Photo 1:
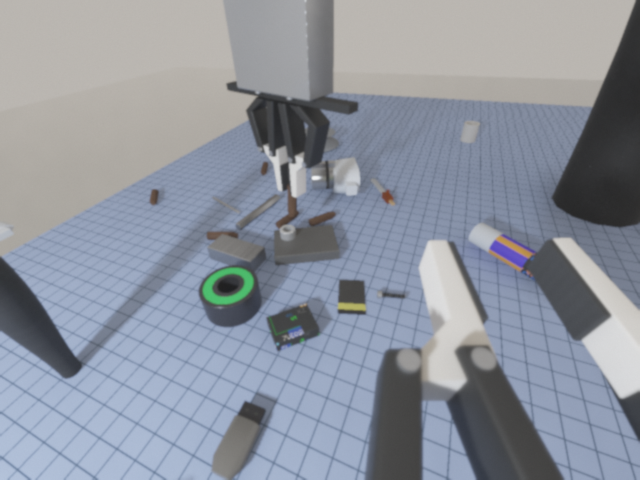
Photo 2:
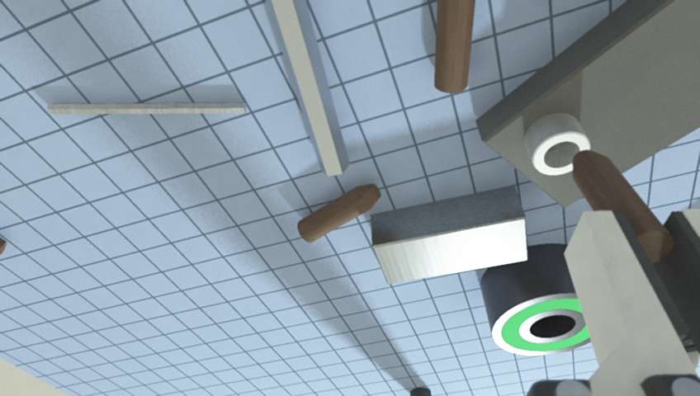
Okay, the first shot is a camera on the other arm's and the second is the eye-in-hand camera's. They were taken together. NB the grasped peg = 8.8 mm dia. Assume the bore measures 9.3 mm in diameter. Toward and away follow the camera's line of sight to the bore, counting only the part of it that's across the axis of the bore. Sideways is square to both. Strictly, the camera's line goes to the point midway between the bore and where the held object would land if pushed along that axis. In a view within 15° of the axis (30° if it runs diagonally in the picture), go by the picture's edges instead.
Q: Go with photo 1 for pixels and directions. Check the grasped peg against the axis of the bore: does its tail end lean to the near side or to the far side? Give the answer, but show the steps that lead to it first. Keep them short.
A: Tip at (291, 215)
10 mm back along its center line: (292, 206)
If it were straight, that would be at (291, 206)
The difference has a component of 0.5 px to the far side
At about 0.56 px/mm, that's 0.5 / 0.56 = 0.9 mm
Its tail end leans asin(0.9 / 10) = 5° that way, so its tip points to the near side
So: far side
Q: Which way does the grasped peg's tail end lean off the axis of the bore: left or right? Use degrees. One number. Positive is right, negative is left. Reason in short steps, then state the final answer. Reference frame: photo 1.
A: Tip at (291, 215)
10 mm back along its center line: (292, 206)
If it were straight, that would be at (291, 206)
The difference has a component of 1.1 px right
At about 1.07 px/mm, that's 1.1 / 1.07 = 1.0 mm
Its tail end leans asin(1.0 / 10) = 6° that way, so its tip points left
So: 6
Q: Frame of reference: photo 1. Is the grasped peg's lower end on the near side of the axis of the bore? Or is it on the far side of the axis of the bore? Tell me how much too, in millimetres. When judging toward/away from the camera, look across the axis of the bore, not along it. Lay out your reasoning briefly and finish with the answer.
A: Photo 1: tip at (291, 215), bore at (287, 229)
Photo 2: tip at (583, 158), bore at (561, 155)
Let g be the gap along the axis, d the offset away from photo 1's camera, and s the offset to the right in photo 1
s ≈ 5.6 mm
In photo 1 it looks 12.2 mm out along the axis: 0.81 g + 0.58 d - 0.01 s = 12.2
In photo 2 it looks 2.9 mm out along the axis: 0.71 g - 0.68 d - 0.18 s = 2.9
Solving: g = 11.0 mm, d = 5.8 mm
So: far side, 5.8 mm
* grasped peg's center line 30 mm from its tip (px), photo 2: (645, 244)
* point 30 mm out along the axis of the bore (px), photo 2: (604, 242)
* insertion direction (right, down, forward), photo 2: [-0.01, -0.71, 0.70]
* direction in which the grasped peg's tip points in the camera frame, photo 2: [0.00, -0.61, 0.79]
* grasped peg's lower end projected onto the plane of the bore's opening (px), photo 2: (568, 130)
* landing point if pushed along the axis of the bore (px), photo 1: (292, 225)
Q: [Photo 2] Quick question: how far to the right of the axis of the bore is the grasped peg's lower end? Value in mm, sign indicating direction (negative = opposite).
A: 4.1
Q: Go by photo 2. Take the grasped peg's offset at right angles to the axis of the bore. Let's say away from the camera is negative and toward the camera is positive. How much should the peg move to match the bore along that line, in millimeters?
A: -6.8 mm
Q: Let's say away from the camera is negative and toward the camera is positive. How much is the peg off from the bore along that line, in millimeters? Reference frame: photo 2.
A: +6.8 mm
